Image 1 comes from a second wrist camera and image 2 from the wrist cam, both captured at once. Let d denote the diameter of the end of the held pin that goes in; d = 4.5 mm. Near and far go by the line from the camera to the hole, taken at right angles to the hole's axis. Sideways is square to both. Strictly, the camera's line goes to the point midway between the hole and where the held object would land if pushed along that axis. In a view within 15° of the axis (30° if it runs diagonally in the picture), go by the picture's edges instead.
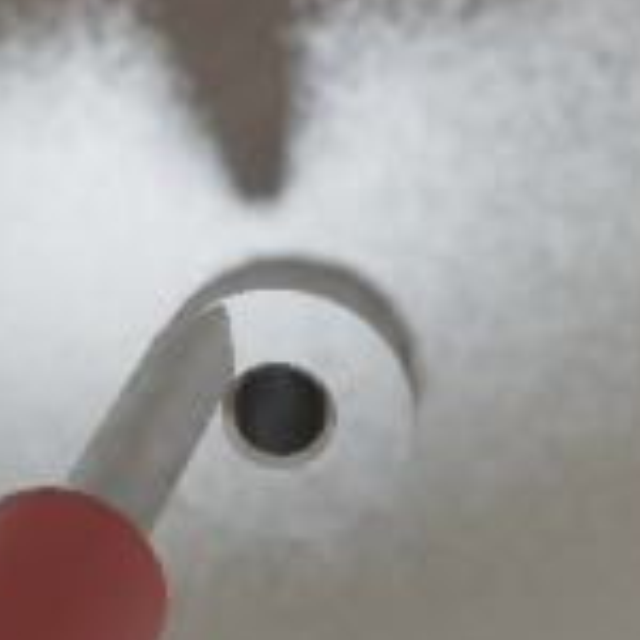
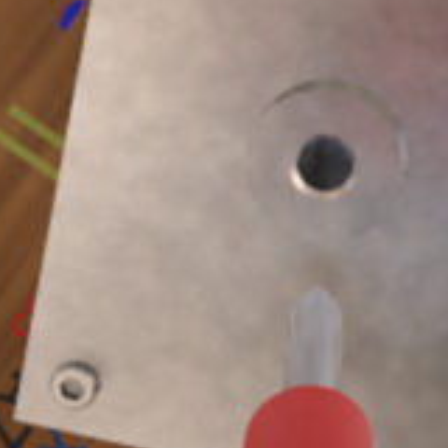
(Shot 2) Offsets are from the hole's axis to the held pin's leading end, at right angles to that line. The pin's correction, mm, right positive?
-4.4 mm
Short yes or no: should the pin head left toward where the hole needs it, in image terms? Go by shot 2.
Yes
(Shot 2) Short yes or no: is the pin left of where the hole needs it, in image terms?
No
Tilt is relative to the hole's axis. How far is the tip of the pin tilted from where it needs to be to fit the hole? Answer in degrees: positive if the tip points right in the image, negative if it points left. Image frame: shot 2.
-7°
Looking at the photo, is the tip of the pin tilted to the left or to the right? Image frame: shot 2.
To the left.
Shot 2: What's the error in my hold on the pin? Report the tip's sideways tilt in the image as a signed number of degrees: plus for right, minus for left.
-7°
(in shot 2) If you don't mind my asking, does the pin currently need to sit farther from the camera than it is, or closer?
closer
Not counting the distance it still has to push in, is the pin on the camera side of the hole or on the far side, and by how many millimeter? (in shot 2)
On the far side, 8.4 mm.
